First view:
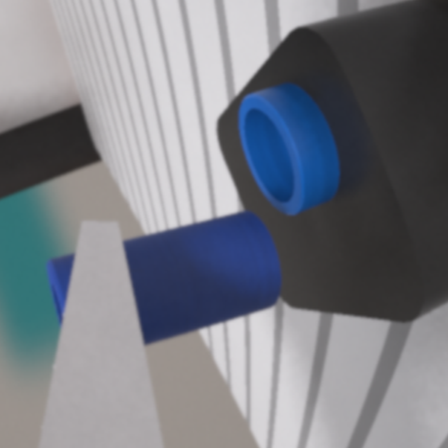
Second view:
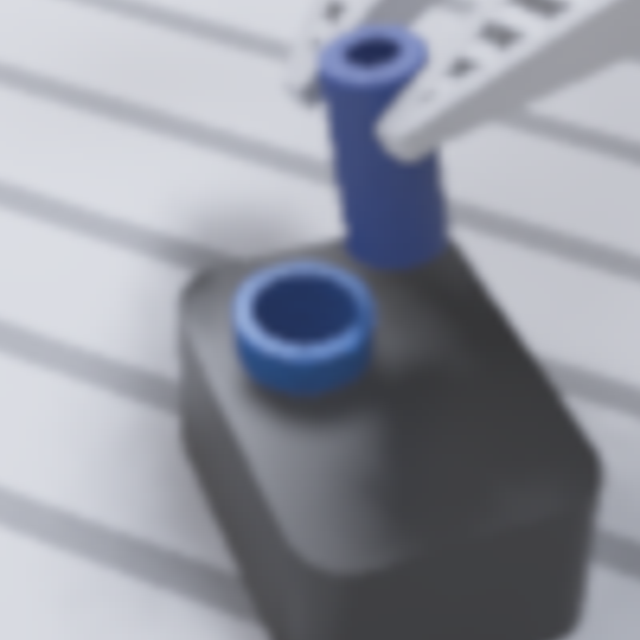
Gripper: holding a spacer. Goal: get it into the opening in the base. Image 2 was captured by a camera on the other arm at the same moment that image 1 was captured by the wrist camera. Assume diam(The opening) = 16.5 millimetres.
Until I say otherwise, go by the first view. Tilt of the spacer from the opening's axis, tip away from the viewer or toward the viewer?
Away

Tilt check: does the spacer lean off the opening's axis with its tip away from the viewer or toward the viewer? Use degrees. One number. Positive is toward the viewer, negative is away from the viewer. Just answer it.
-7

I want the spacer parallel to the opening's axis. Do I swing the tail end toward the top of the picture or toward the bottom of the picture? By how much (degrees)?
Down, 7°

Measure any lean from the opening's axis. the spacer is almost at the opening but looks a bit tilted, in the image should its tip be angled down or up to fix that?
its tip should be angled up.

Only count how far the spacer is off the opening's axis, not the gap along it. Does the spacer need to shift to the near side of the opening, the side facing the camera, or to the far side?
far

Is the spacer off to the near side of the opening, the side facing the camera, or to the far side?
near

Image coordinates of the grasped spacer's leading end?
(255, 259)

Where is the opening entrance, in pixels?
(268, 155)

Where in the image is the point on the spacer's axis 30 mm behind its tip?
(72, 309)

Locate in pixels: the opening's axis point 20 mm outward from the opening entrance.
(157, 196)

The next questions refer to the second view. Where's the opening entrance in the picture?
(304, 308)

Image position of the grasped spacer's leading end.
(397, 235)

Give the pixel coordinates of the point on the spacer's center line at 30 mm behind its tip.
(373, 63)

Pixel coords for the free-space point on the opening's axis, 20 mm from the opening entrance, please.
(306, 203)

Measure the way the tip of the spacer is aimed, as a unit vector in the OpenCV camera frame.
[0.11, 0.84, 0.52]

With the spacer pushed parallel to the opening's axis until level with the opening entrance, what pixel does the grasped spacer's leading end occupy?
(394, 281)

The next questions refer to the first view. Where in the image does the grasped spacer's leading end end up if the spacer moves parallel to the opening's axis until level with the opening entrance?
(303, 240)

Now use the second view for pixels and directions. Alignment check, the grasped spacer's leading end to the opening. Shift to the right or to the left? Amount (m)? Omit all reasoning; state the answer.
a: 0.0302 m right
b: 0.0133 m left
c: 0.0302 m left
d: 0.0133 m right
b

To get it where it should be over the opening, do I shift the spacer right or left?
left
